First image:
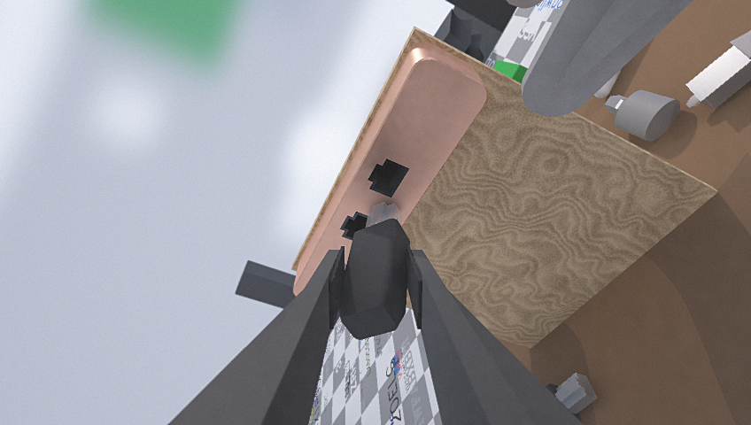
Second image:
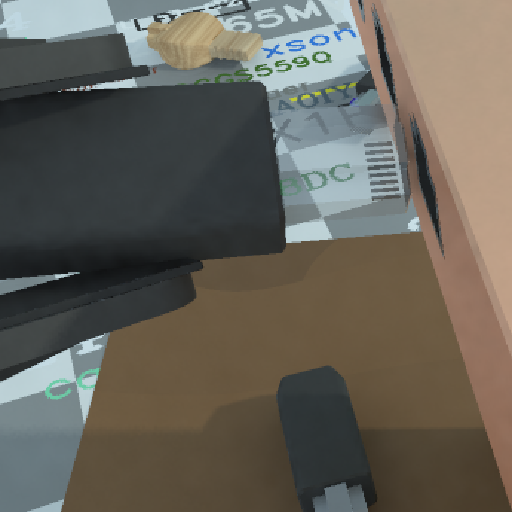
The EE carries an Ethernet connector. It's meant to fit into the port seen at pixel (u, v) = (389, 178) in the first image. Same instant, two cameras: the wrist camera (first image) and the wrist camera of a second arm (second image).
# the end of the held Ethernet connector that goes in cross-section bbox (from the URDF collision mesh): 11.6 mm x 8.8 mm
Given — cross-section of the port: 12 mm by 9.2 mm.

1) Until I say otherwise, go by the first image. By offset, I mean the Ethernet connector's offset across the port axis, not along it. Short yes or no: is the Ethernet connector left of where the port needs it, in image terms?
Yes
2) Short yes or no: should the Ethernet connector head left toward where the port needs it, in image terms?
No
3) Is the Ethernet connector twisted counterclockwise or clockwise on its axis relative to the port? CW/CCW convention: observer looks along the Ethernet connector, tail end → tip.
clockwise
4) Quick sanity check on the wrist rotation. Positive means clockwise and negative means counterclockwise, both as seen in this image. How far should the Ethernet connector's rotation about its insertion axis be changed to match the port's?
-35°
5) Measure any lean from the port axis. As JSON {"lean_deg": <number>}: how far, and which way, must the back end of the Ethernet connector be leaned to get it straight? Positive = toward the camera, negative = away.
{"lean_deg": -3}
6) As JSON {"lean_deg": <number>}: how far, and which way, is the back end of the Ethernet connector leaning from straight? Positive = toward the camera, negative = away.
{"lean_deg": 3}
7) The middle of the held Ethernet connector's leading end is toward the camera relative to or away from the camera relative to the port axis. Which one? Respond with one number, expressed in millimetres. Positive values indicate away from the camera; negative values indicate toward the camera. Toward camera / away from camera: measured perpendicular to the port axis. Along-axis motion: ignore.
+15.7
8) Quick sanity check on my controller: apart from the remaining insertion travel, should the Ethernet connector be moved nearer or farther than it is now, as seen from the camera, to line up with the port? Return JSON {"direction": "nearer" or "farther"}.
{"direction": "nearer"}
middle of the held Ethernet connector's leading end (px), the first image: (385, 214)
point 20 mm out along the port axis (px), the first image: (390, 211)
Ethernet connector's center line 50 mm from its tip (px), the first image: (370, 311)
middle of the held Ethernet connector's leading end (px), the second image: (402, 159)
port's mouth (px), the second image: (426, 186)
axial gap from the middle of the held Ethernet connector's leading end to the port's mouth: 0.8 mm
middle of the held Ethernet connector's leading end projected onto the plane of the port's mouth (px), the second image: (408, 158)
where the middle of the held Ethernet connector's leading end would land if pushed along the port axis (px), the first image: (385, 212)
